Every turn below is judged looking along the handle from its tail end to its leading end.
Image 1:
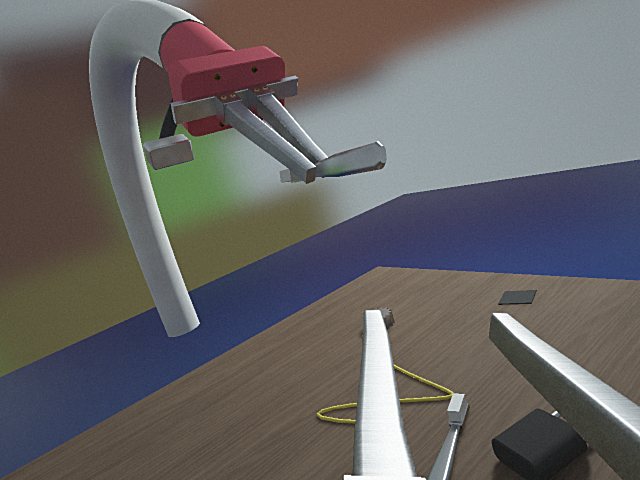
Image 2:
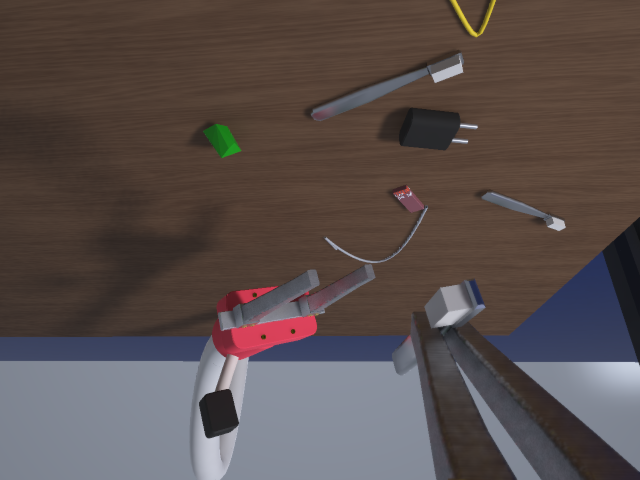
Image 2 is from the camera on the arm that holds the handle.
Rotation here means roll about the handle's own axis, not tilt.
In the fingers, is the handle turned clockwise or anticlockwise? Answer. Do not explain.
Anticlockwise
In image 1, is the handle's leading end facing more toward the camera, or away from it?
Toward
